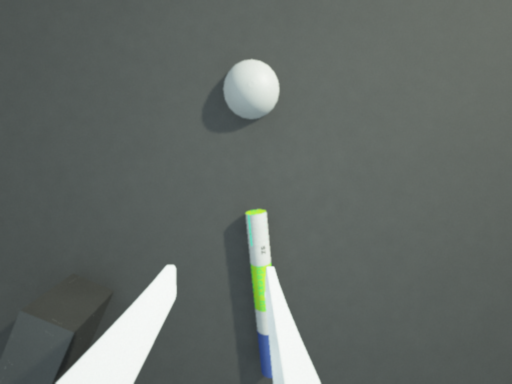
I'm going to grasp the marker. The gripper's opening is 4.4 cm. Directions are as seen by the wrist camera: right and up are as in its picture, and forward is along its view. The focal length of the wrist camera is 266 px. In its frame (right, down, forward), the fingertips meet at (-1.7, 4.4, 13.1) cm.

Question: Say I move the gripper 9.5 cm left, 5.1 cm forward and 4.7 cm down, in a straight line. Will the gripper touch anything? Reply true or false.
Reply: true
